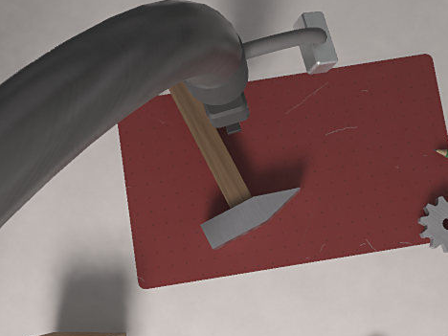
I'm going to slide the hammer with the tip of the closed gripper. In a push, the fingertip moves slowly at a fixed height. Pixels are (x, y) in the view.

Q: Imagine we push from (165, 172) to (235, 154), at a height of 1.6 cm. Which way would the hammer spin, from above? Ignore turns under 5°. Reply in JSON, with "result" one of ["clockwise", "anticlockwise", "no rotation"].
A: {"result": "clockwise"}
